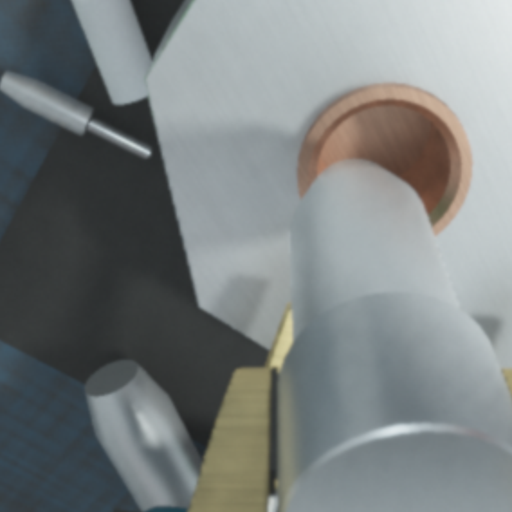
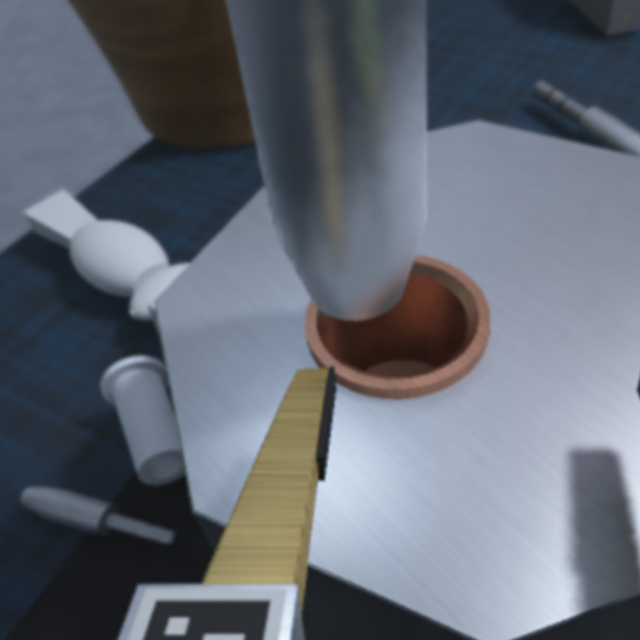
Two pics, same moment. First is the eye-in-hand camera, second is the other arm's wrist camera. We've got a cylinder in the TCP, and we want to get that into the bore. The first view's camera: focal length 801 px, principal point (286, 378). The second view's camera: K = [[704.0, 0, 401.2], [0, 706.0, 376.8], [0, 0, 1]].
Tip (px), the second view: (356, 285)
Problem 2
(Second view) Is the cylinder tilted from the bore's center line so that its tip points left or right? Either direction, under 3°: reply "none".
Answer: none
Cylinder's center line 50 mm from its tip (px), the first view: (377, 337)
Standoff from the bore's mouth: 11 mm
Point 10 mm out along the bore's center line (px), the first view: (389, 195)
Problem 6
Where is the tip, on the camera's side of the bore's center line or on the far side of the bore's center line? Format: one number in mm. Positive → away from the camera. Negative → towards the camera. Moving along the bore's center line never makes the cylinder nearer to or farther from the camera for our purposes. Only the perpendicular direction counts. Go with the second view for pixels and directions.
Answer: -2
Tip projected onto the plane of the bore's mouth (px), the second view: (360, 325)
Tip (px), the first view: (352, 201)
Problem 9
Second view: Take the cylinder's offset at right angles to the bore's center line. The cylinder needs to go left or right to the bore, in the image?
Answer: Right
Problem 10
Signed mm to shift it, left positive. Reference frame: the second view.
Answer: -7 mm
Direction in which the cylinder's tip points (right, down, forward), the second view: [0.02, 0.63, 0.78]
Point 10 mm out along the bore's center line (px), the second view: (395, 278)
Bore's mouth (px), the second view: (397, 315)
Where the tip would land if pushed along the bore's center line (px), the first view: (348, 181)
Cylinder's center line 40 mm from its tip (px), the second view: (335, 79)
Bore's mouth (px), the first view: (384, 176)
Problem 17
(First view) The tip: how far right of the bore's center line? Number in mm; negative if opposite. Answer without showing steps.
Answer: -8
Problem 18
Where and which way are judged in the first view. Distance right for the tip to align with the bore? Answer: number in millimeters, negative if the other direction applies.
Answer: 8
